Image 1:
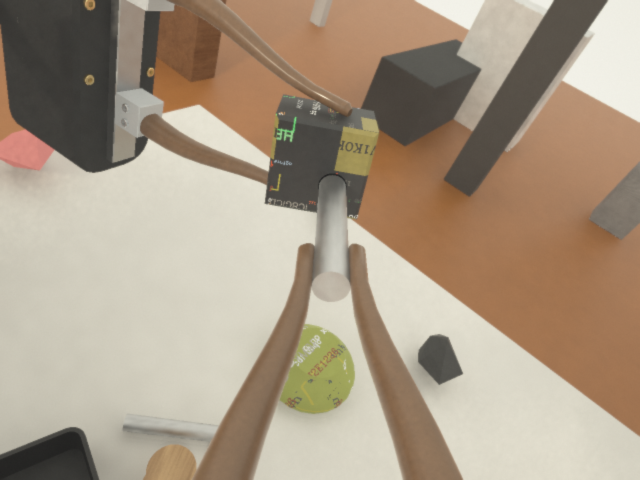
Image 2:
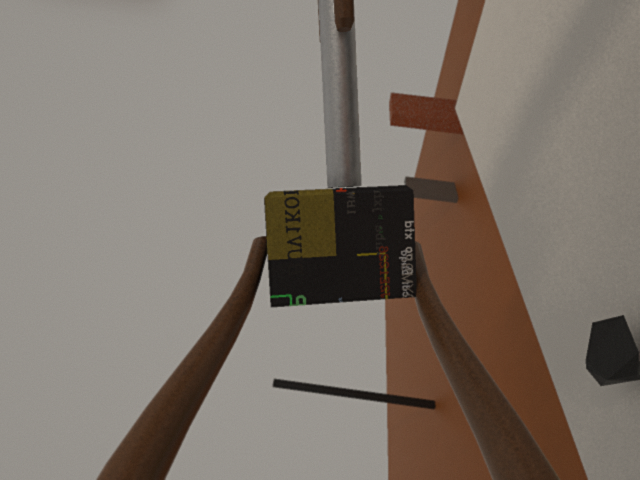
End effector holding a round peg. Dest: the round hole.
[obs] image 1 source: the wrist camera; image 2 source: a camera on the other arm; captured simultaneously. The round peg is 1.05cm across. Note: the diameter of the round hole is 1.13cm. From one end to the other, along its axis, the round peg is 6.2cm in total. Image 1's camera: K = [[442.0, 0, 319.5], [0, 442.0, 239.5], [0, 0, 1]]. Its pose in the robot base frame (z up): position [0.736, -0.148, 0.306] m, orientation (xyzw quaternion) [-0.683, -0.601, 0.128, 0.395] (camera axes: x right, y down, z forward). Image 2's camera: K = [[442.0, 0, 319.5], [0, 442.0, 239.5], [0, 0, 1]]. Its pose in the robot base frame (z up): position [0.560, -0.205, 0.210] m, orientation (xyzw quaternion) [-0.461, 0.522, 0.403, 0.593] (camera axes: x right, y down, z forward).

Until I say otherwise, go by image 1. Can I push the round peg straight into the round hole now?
Yes. It's lined up and straight, so push it straight in.
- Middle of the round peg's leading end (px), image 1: (332, 187)
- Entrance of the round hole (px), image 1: (332, 186)
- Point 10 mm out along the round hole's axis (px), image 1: (332, 198)
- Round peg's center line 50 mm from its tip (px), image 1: (331, 261)
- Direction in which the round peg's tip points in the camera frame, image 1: [0.03, -0.53, 0.84]
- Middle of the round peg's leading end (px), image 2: (344, 186)
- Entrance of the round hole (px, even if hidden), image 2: (344, 189)
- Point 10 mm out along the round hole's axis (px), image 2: (343, 156)
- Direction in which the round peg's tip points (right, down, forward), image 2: [0.05, 0.99, 0.09]
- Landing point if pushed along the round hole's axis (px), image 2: (344, 189)
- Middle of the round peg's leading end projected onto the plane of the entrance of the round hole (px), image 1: (332, 186)

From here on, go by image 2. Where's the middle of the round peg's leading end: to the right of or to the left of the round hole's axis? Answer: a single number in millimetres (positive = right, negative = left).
0.0
